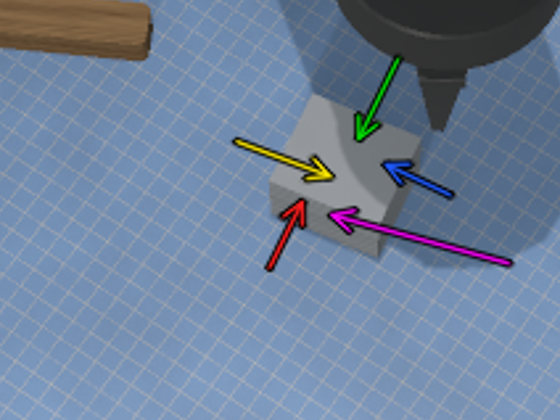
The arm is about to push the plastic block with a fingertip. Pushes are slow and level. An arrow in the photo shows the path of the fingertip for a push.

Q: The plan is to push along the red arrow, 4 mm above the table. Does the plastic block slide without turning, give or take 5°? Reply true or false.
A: false
